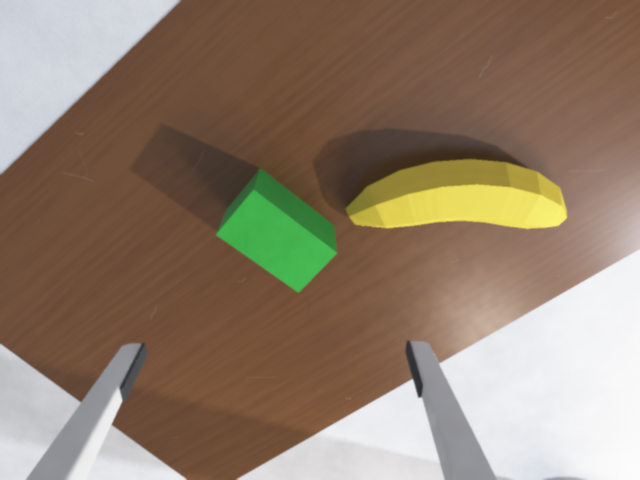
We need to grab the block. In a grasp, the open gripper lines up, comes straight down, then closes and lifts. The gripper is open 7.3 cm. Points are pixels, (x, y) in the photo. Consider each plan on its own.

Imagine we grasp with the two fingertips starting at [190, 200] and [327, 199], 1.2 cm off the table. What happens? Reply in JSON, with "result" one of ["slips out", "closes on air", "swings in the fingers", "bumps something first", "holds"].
{"result": "slips out"}

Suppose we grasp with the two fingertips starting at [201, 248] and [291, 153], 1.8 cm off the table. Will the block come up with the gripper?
Yes.

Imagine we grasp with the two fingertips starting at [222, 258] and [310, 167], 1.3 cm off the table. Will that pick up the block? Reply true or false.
true

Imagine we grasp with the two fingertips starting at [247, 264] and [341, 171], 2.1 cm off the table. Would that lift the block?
Yes

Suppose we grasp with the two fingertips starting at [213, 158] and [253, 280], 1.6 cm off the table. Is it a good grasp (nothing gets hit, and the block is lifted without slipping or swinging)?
No

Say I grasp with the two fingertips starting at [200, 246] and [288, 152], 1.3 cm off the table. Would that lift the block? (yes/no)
yes
